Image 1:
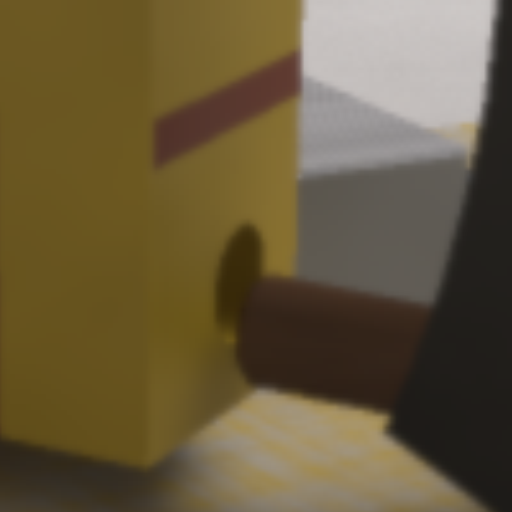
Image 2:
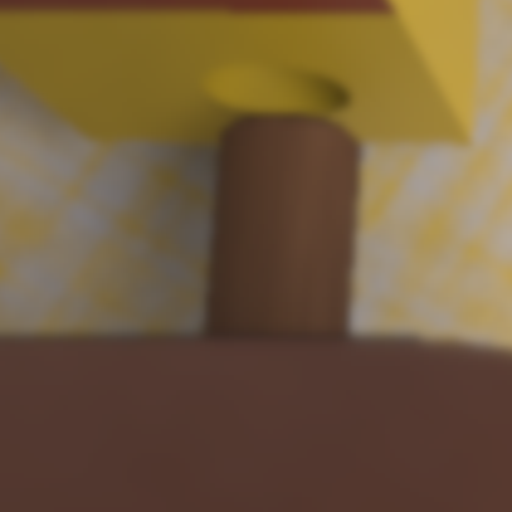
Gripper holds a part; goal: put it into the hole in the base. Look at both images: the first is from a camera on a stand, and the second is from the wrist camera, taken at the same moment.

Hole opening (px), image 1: (239, 283)
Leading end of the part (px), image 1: (255, 329)
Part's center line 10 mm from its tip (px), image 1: (379, 354)
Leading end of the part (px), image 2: (292, 131)
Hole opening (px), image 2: (277, 91)
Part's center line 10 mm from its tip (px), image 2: (281, 285)
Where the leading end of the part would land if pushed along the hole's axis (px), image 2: (294, 110)
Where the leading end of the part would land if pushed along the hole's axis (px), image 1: (239, 326)
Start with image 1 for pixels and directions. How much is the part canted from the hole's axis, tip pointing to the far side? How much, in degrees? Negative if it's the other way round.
0
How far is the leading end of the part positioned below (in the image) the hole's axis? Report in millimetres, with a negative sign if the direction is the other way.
3.1
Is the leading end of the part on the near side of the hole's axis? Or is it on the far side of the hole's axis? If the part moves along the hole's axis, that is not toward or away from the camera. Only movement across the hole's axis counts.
Far side
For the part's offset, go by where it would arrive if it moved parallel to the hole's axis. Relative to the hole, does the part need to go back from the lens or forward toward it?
Forward toward the lens, 1.2 mm.
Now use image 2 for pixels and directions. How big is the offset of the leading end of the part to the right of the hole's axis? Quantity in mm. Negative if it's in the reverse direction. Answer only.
1.1
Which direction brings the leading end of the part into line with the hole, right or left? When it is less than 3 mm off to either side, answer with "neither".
neither
